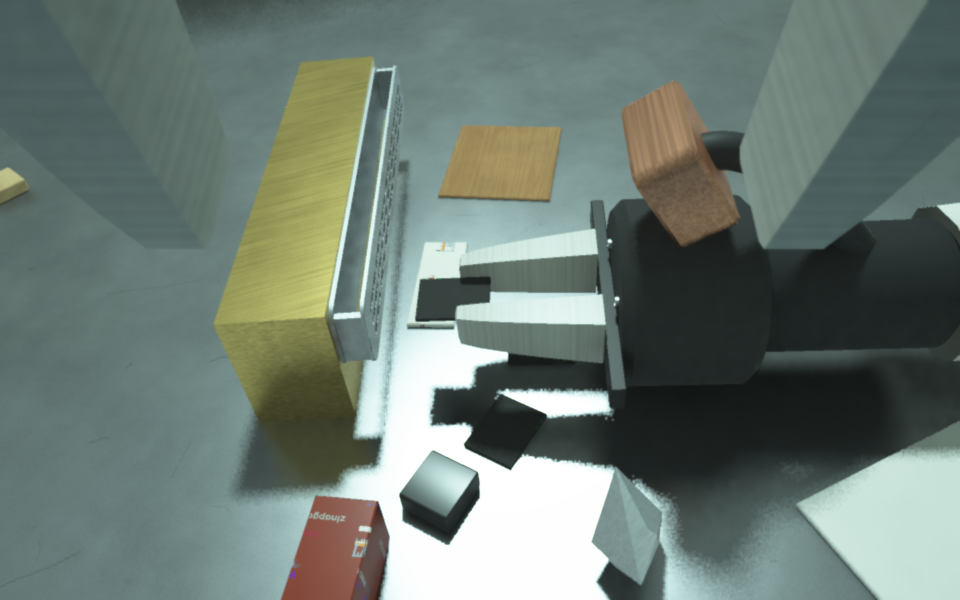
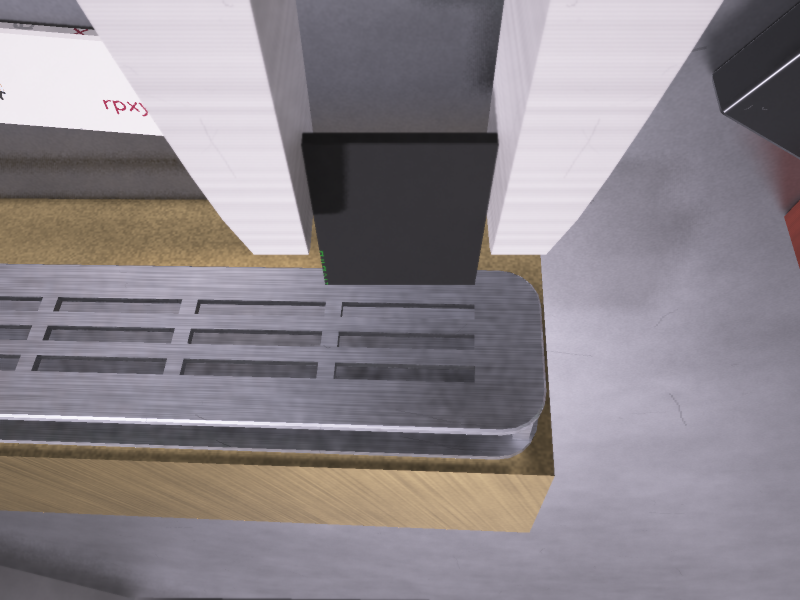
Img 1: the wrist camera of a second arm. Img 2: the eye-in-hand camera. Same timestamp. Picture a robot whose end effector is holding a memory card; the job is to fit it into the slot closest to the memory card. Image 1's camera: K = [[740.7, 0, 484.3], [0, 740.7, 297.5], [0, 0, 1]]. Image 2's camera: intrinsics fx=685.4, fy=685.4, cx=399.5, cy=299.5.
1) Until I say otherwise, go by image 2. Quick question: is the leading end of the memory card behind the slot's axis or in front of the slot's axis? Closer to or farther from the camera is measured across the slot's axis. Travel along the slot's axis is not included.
behind
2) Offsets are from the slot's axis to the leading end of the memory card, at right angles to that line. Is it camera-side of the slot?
No.
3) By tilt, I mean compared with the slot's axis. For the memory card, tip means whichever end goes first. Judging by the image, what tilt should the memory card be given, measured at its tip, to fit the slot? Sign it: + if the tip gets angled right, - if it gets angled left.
3.2°
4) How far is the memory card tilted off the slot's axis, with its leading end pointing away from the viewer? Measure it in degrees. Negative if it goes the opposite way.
0.6
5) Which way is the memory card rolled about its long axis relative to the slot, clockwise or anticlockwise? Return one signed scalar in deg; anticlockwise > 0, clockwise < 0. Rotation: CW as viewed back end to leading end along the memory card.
3.1
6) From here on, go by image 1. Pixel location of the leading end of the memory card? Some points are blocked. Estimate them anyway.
[417, 300]
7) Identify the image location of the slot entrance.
[375, 301]
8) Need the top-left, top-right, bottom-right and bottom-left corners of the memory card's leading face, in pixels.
[419, 278], [420, 282], [415, 322], [414, 318]
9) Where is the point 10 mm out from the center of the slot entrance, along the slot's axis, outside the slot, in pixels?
[398, 299]
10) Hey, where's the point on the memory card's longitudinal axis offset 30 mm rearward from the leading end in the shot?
[485, 297]
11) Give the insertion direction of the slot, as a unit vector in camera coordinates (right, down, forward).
[-1.00, 0.07, 0.03]
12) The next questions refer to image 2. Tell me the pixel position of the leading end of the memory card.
[400, 280]
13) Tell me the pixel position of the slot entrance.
[405, 340]
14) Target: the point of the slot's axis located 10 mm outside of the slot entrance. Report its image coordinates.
[402, 313]
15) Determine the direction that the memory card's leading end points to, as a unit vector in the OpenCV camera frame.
[0.00, 0.52, 0.85]
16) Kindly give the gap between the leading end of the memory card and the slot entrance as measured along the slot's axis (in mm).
18.5 mm
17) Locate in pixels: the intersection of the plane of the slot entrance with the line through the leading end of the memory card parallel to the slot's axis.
[405, 335]
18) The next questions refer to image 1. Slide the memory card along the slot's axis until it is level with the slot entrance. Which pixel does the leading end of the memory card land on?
[375, 302]
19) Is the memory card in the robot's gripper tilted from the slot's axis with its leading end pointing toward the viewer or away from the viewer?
away
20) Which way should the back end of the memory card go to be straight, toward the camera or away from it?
Away from the camera, by 2.4°.
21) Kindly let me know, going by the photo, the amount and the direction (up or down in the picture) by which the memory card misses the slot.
Down, 0.8 mm
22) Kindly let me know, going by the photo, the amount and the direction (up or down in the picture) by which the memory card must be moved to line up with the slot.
Up, 0.8 mm
